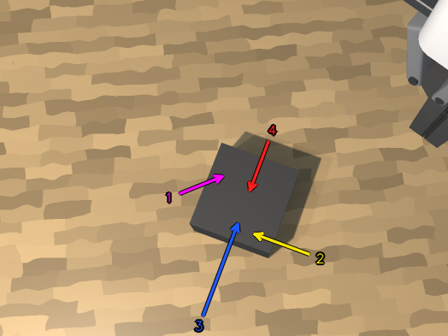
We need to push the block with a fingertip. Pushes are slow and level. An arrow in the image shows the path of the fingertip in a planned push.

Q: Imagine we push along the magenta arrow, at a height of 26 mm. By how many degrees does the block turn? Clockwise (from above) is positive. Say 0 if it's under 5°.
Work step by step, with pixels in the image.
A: The push goes from [180, 193] to [222, 176].
In the image, it goes mostly right.
The center of mass is at [245, 201].
The push's line passes above the center of mass.
Pushing right, above the center of mass, turns it clockwise.
Answer: 19
